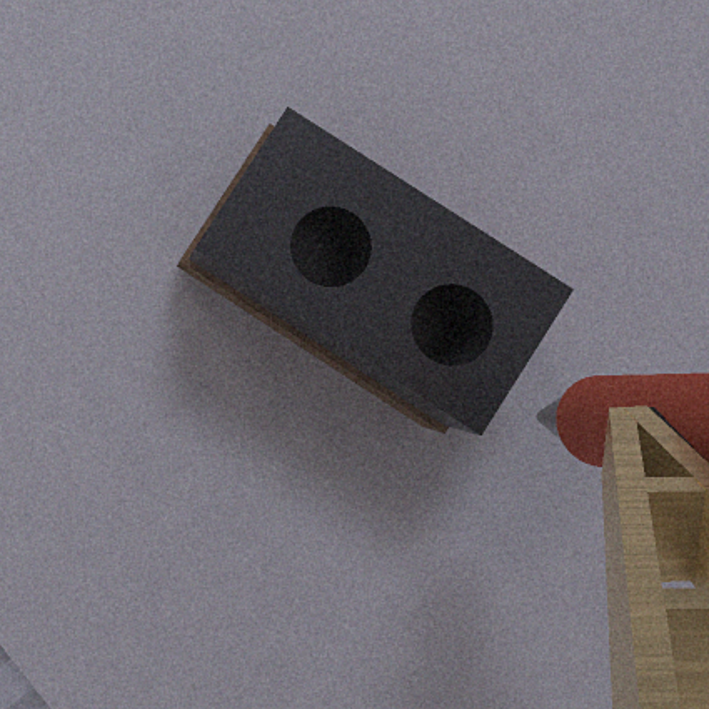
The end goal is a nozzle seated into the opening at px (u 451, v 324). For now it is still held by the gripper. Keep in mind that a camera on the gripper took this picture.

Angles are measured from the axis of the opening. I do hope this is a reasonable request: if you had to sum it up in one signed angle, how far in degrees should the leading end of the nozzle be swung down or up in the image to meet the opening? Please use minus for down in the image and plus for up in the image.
+2°
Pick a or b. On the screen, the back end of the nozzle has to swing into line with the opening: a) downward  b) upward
a
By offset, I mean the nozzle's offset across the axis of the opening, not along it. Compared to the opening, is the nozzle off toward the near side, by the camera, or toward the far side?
Toward the far side, 12.2 mm.
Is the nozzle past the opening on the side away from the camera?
Yes
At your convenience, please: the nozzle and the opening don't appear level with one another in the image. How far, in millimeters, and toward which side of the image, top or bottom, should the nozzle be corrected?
Toward the top, 12.0 mm
